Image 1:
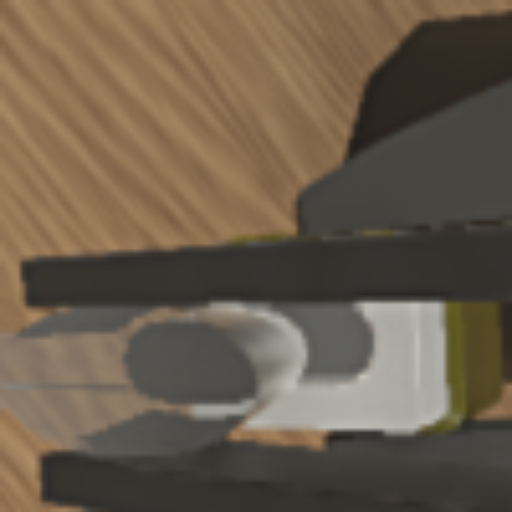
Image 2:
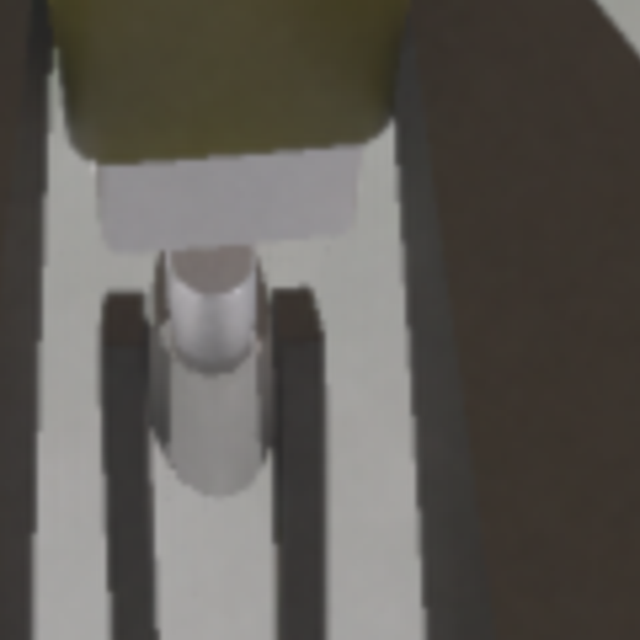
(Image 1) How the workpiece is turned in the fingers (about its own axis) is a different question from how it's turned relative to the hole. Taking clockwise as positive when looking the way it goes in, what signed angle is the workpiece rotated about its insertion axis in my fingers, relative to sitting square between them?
4°
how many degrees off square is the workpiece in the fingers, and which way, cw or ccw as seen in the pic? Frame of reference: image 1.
4° cw
